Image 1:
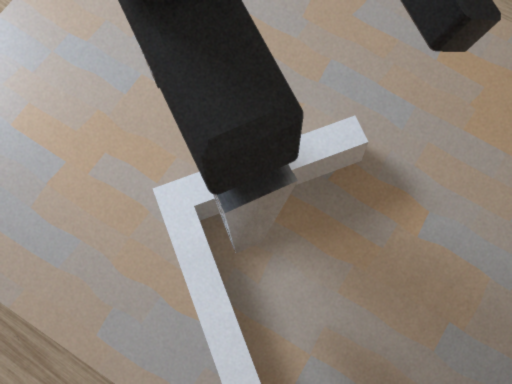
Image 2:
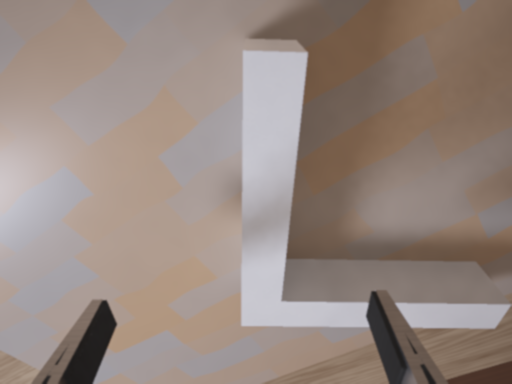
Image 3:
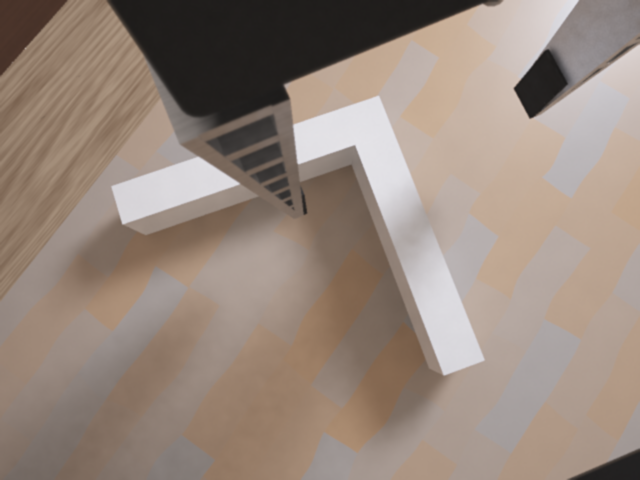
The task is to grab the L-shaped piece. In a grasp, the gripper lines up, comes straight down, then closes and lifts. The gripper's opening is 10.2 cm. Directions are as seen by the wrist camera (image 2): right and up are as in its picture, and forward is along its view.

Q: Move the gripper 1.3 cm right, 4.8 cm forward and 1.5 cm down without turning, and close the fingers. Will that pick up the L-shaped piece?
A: No
